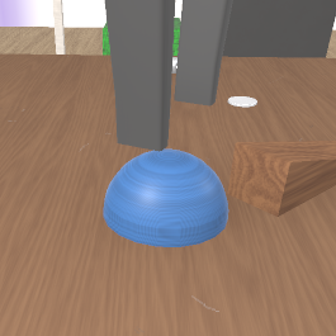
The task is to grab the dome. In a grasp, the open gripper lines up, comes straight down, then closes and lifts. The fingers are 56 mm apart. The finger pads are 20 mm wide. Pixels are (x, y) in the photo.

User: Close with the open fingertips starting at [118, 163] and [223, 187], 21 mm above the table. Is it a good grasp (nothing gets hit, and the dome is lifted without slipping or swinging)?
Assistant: No.
